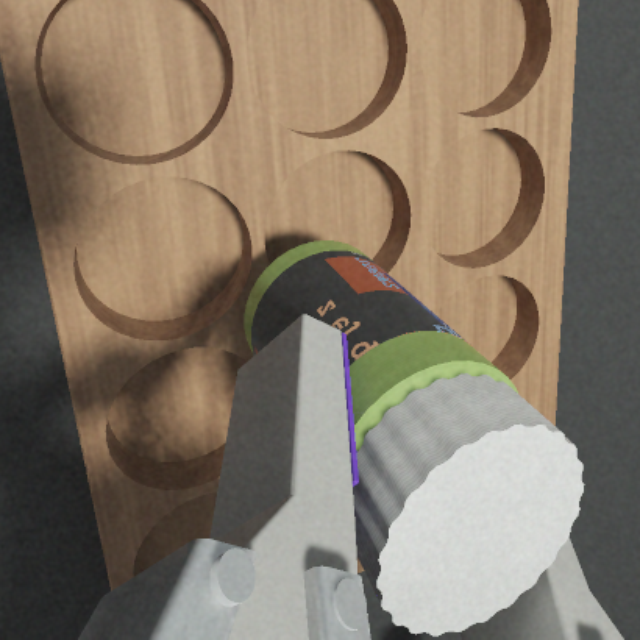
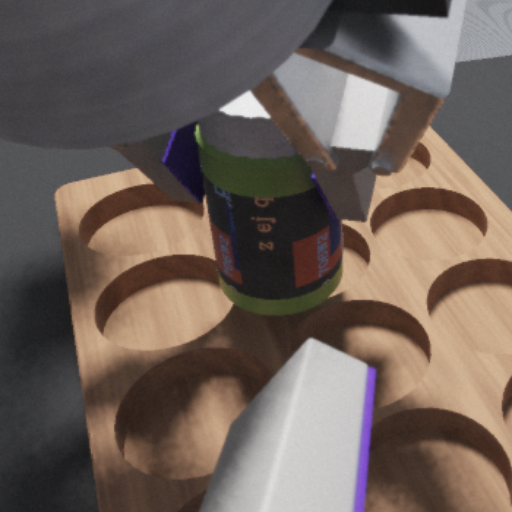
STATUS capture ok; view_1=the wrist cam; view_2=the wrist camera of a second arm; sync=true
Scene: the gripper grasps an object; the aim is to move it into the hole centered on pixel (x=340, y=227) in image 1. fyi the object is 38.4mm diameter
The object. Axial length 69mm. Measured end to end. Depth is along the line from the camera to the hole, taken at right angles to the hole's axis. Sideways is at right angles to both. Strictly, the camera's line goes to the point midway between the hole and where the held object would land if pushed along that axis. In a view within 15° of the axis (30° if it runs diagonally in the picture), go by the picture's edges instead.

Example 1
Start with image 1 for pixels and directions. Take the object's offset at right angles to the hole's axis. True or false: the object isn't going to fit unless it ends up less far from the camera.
True
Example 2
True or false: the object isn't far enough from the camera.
False
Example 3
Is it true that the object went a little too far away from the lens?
Yes
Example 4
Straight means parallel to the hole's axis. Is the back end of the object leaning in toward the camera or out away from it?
away
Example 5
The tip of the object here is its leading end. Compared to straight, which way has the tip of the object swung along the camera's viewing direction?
Toward the camera
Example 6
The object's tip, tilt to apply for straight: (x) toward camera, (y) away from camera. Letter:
y
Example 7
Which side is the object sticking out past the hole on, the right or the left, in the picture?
left
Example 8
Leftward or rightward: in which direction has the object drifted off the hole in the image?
Leftward
